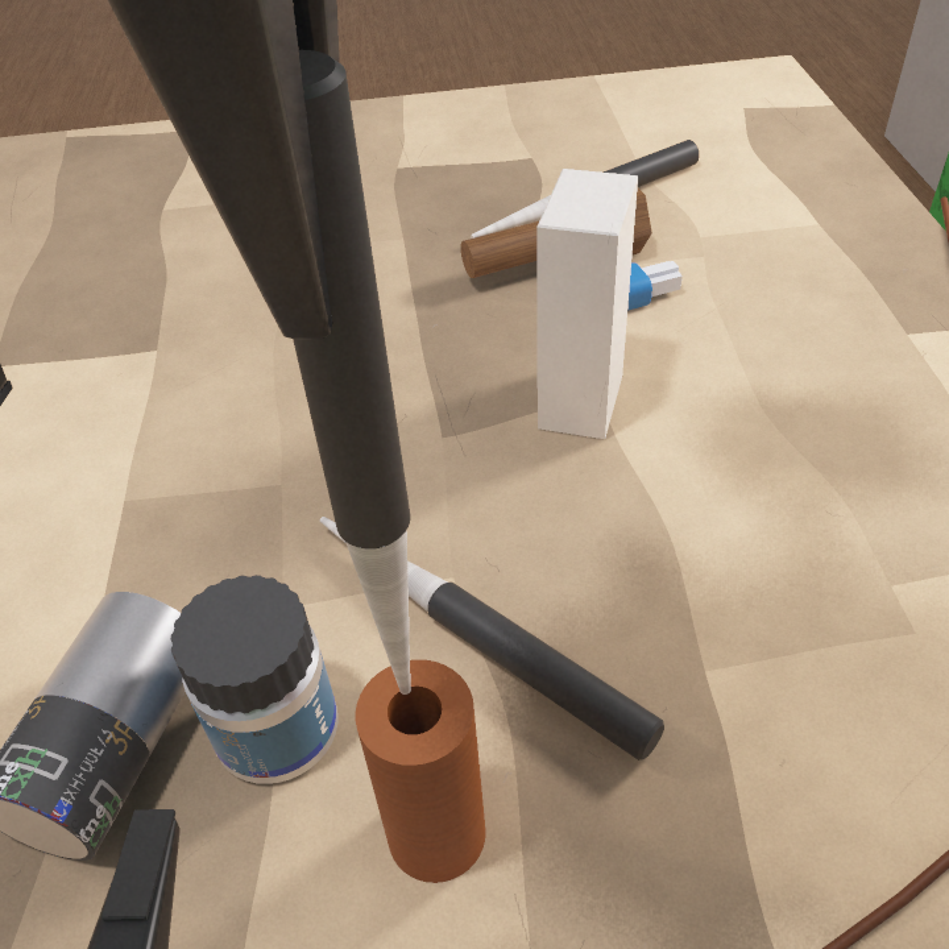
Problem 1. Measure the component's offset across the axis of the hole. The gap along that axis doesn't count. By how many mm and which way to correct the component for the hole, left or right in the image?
1 mm right

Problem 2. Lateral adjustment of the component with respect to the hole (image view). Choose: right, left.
Right
